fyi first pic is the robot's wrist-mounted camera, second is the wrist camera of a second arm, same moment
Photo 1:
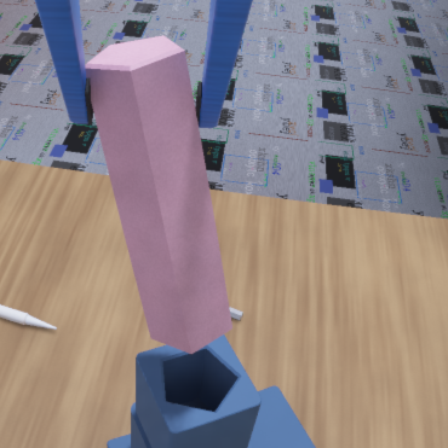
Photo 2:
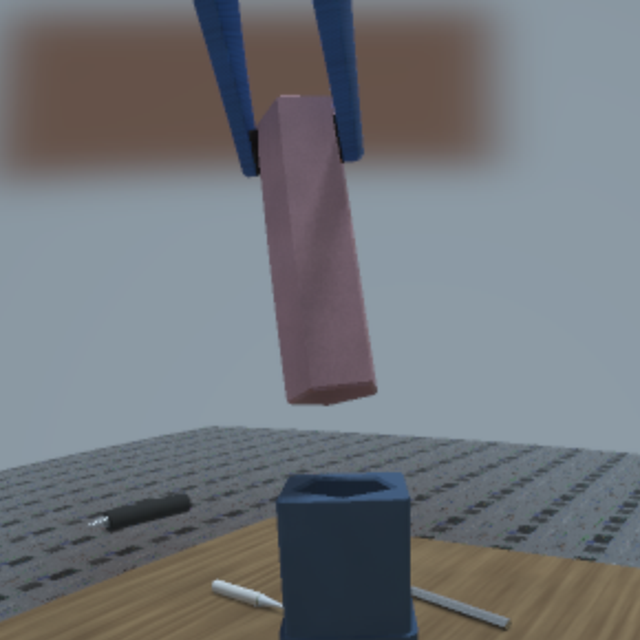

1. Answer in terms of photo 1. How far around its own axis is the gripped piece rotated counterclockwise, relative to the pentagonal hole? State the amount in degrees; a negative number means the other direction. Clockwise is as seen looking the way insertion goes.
-23
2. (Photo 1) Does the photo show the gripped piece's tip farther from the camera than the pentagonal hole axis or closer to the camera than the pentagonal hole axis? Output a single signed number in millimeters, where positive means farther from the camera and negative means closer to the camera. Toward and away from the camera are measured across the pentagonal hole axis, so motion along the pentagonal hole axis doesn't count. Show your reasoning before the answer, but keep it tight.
Photo 1: bottom at (192,327), pentagonal hole at (197,378)
Photo 2: bottom at (335,396), pentagonal hole at (344,485)
Let g be the gap along the axis, d the offset away from photo 1's camera, and s the offset to the right in photo 1
s ≈ -4.5 mm
In photo 1 it looks 17.9 mm out along the axis: 0.56 g + 0.83 d + 0.01 s = 17.9
In photo 2 it looks 27.1 mm out along the axis: 0.98 g + 0.18 d - 0.11 s = 27.1
Solving: g = 26.5 mm, d = 3.8 mm
Final answer: +3.8
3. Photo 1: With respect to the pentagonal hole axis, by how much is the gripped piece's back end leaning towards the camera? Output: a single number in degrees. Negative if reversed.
-10
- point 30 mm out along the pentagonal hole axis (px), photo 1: (204,331)
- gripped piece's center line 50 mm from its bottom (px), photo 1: (167,208)
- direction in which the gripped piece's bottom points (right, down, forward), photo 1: [0.19, 0.90, 0.40]
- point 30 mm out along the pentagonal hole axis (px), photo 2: (341,385)
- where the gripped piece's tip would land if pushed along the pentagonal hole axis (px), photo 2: (338,481)
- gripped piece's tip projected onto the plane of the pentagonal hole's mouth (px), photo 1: (187,368)
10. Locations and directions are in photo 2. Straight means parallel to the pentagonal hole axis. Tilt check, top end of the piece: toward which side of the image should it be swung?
Right
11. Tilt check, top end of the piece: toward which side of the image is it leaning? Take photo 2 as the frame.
Left
